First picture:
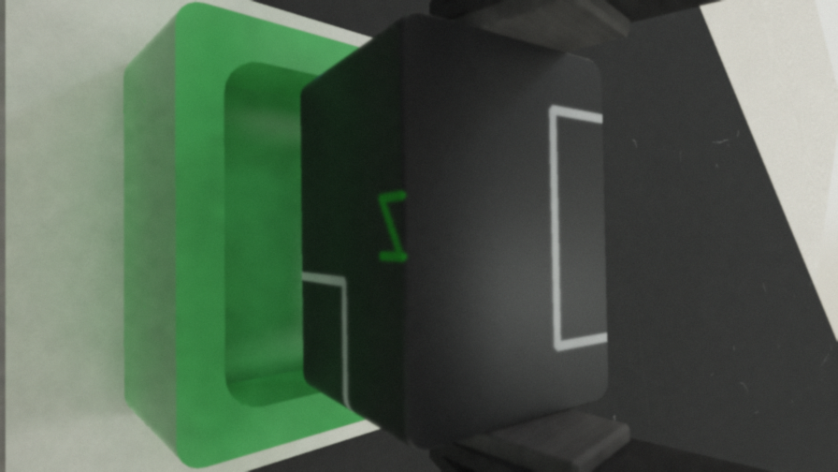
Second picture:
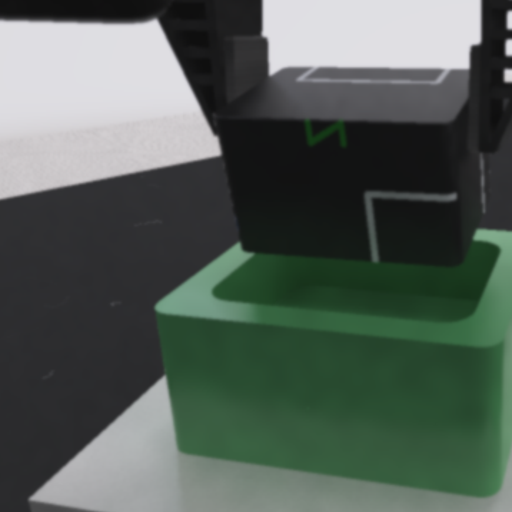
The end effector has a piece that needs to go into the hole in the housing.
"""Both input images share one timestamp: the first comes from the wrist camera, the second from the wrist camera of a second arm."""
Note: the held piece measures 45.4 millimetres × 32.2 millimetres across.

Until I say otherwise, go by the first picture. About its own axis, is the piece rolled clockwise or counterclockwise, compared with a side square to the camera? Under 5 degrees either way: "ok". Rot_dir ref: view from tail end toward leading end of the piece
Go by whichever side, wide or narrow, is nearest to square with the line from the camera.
ok
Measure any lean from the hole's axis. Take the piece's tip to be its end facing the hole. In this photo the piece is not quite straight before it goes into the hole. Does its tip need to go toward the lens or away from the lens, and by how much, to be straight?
Toward the lens, 7.9°
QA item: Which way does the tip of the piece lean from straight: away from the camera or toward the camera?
The tip leans 7.9° away from the camera.
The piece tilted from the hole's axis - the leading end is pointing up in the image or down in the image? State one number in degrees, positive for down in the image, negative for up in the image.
+0.9
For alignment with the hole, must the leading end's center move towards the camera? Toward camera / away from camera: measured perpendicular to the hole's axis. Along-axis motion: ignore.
Yes
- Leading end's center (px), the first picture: (395, 233)
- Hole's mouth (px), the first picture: (339, 233)
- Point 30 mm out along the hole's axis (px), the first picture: (469, 232)
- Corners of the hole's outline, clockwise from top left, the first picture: (223, 53), (423, 99), (425, 367), (225, 415)
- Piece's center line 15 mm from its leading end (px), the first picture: (450, 231)
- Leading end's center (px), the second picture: (372, 220)
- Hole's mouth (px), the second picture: (365, 267)
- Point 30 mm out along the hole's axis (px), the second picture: (358, 126)
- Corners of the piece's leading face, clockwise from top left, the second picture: (303, 183), (492, 192), (461, 269), (236, 253)
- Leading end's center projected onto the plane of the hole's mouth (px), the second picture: (374, 257)
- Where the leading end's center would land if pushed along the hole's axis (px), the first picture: (365, 233)
